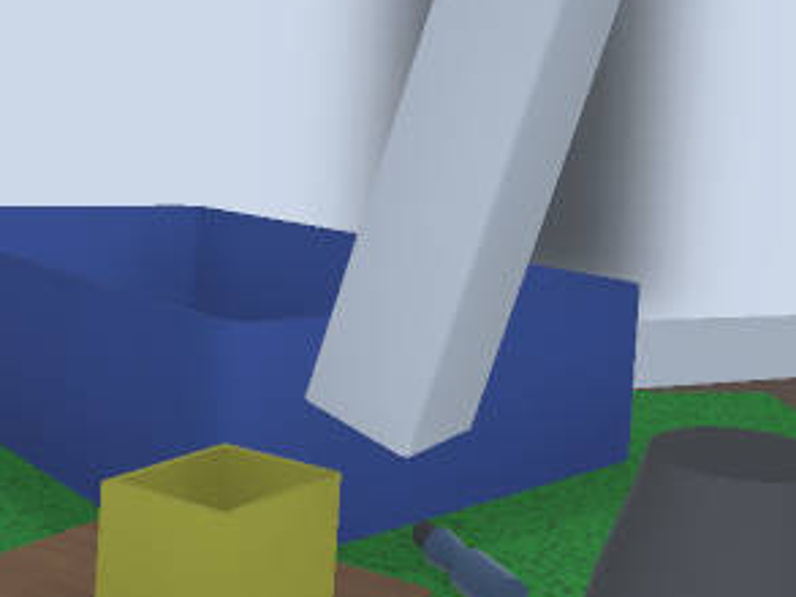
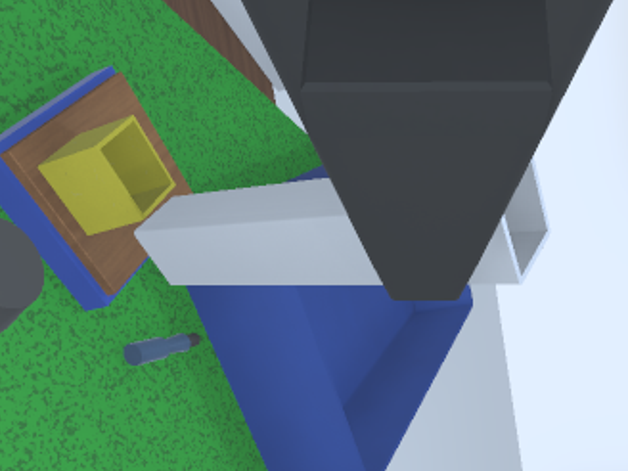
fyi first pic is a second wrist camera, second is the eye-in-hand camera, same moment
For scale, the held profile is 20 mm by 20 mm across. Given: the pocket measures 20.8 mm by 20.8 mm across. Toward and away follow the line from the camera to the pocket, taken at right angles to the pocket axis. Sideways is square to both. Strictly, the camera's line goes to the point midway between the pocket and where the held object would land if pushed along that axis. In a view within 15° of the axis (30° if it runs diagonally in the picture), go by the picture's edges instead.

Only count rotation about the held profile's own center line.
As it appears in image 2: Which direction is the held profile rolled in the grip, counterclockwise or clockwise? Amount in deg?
Clockwise, 24°
